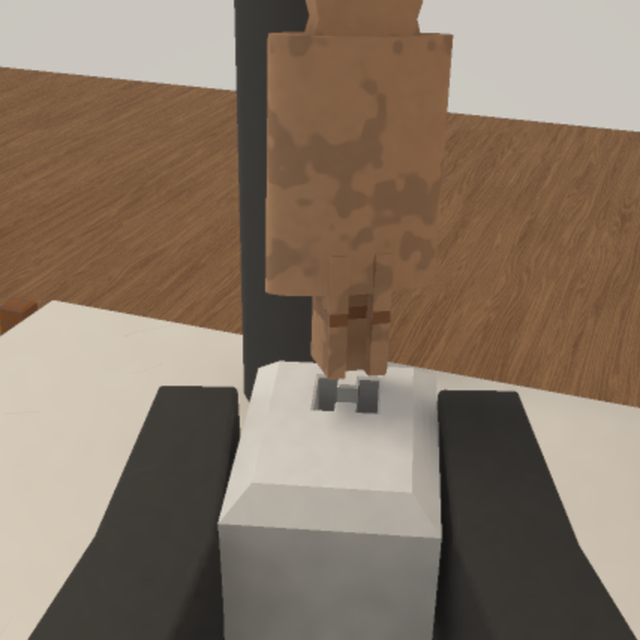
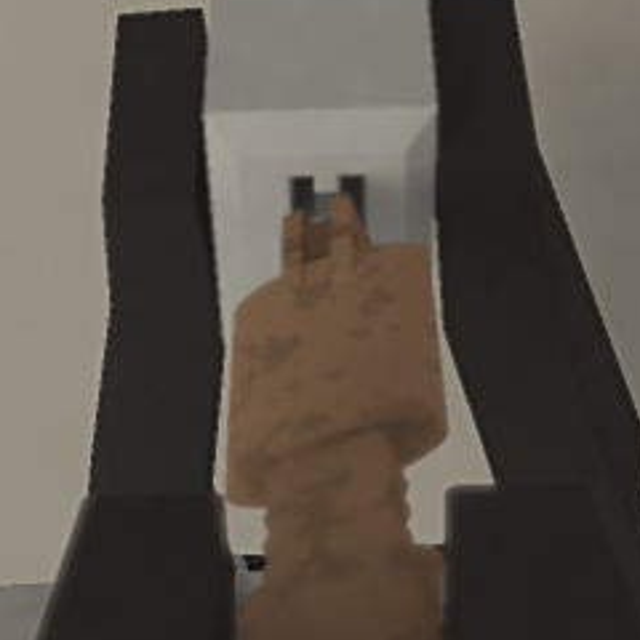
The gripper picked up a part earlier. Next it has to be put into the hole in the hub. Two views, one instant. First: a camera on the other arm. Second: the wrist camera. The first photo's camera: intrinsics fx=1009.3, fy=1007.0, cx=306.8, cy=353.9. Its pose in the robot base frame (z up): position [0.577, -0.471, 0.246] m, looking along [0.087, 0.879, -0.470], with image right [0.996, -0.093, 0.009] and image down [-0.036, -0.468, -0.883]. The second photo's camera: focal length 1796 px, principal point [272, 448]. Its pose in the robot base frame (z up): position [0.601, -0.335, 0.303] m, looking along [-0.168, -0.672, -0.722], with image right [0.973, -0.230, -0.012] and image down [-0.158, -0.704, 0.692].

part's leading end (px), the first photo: [348, 366]
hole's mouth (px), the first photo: [347, 393]
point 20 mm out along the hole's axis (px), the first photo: [354, 143]
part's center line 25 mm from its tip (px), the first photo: [363, 21]
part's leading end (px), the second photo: [328, 230]
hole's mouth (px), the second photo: [327, 206]
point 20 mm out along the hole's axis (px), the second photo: [331, 424]
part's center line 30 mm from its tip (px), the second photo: [337, 533]
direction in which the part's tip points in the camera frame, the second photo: [0.01, -0.62, 0.79]
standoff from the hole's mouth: 2 mm
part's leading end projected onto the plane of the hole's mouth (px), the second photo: [328, 206]
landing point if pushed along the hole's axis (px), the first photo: [347, 393]

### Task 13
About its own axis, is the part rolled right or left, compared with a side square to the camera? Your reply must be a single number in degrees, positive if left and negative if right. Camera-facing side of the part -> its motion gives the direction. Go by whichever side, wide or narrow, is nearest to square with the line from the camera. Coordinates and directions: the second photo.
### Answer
21

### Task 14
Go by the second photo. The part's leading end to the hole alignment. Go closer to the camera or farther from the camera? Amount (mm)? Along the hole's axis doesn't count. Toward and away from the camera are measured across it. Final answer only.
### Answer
0 mm

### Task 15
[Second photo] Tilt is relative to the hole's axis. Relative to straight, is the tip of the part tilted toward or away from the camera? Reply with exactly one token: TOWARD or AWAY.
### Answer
AWAY

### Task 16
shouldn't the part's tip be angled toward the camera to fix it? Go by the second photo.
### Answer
yes

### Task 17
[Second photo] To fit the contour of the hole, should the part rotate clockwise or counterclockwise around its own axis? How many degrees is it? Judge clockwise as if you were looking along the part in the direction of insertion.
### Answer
clockwise, 21°

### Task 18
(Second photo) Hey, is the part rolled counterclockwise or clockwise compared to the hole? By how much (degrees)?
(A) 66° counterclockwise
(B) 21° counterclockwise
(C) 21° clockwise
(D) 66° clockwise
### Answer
B
